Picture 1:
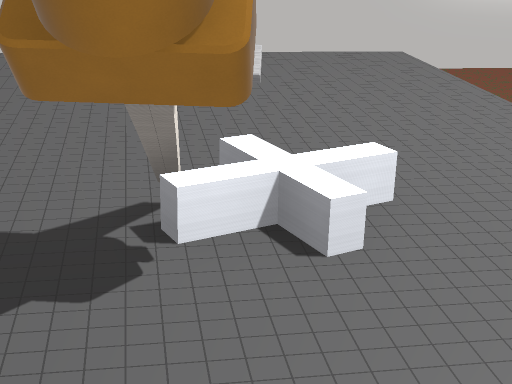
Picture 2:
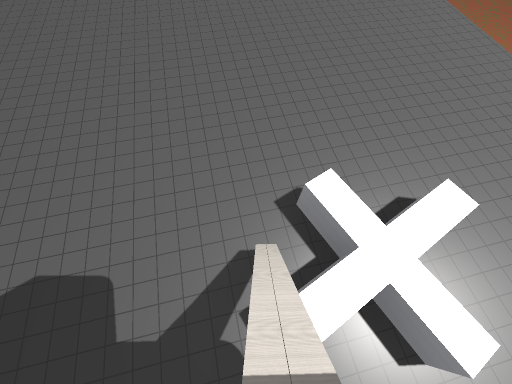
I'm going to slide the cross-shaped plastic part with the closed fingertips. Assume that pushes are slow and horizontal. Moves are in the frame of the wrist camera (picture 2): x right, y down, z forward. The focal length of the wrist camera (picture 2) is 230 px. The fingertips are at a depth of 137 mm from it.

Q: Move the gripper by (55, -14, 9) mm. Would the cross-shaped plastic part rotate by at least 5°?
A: Yes.

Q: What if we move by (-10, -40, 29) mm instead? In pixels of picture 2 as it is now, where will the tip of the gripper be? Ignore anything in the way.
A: (249, 182)

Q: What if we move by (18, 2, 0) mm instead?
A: (296, 251)
